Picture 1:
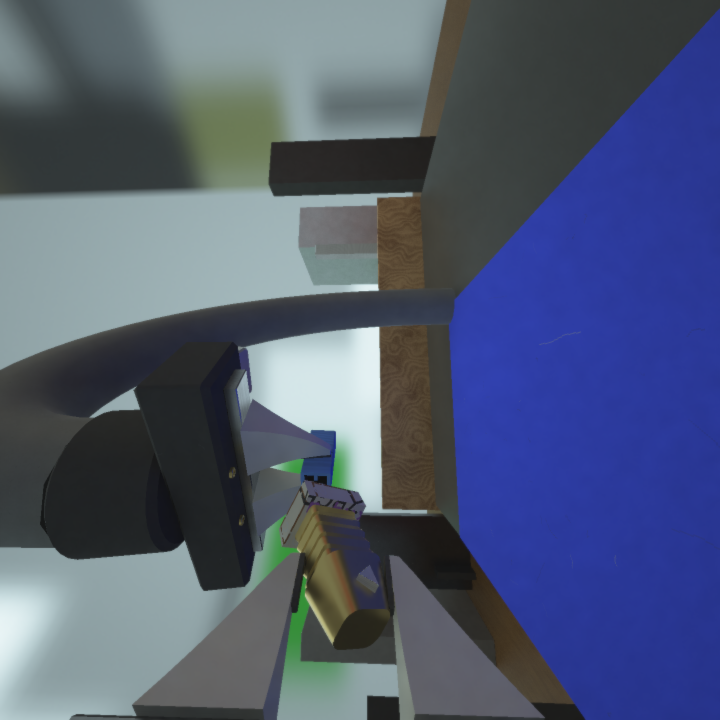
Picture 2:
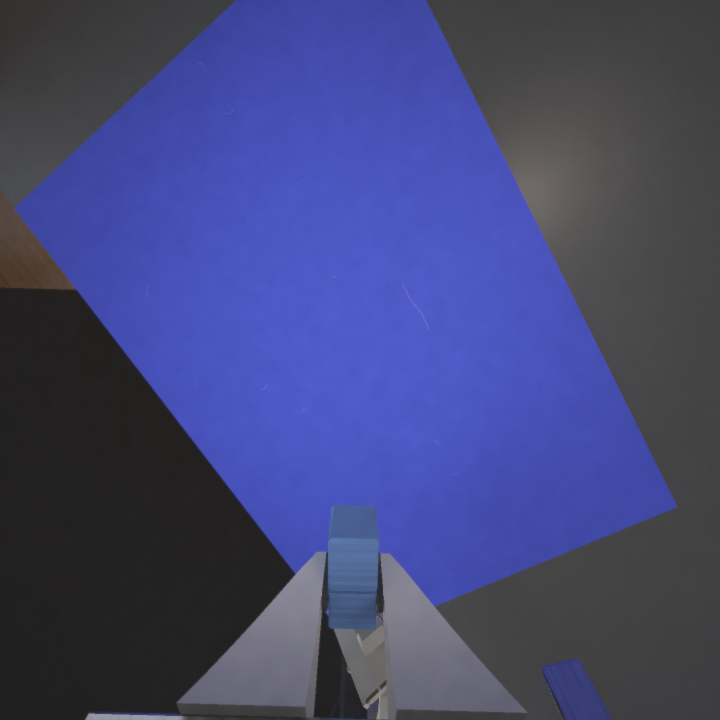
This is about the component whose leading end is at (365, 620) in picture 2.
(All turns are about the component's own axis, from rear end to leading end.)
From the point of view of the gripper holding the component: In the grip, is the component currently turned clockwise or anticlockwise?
Clockwise
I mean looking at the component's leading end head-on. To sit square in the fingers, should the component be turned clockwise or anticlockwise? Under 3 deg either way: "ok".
Clockwise
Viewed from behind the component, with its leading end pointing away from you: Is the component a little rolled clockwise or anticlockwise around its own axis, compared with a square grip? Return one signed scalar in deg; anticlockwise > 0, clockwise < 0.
-27
